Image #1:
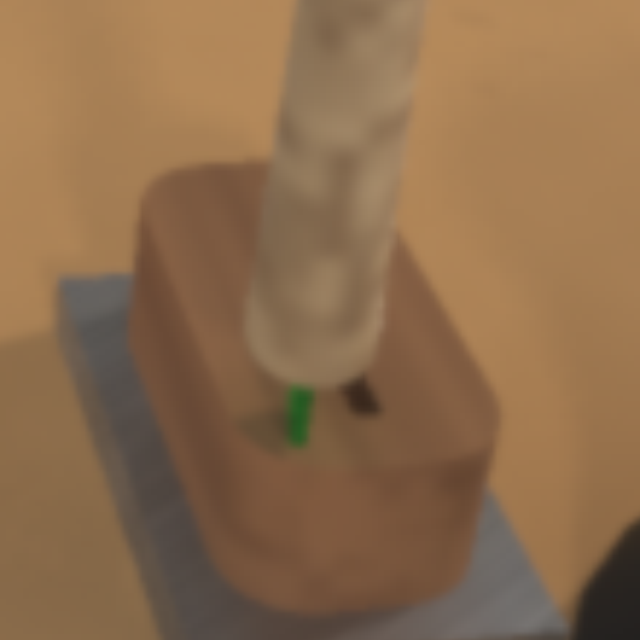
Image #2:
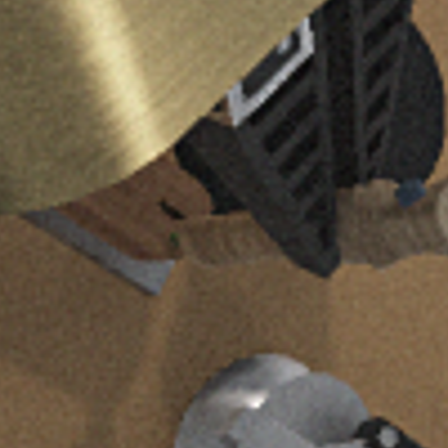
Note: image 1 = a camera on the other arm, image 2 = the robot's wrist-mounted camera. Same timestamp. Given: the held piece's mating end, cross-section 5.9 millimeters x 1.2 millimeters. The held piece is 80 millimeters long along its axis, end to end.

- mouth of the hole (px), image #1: (353, 382)
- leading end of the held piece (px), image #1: (297, 420)
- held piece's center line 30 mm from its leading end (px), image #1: (360, 3)
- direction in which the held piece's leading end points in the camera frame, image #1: [-0.04, 0.85, 0.53]
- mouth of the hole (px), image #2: (172, 211)
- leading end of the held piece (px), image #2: (179, 245)
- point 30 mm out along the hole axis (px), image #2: (262, 202)
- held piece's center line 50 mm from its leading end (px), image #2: (339, 228)
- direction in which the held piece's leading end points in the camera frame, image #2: [-0.74, 0.04, 0.67]
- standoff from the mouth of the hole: 0.8 mm
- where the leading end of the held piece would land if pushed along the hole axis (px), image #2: (177, 245)
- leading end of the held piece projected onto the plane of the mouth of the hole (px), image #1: (295, 430)
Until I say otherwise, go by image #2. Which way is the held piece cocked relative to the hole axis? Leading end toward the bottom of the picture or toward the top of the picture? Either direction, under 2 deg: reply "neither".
neither
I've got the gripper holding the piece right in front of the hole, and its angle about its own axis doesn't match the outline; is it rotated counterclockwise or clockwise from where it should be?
It's rotated 18° clockwise from where it should be.
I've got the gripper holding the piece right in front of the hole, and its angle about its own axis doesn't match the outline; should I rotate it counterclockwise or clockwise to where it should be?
Rotate it 18° counterclockwise.
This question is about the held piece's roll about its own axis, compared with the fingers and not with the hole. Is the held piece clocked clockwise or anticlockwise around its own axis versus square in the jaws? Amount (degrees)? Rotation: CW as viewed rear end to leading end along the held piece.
0 deg
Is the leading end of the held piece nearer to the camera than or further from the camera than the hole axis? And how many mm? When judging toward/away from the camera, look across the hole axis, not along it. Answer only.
further, 0.5 mm
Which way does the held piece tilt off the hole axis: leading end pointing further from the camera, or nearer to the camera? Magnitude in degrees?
further, 1 deg
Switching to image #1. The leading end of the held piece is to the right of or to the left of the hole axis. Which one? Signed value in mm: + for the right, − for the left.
-3.2
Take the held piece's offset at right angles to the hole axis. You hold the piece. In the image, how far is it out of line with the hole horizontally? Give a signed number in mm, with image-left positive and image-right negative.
+3.2 mm
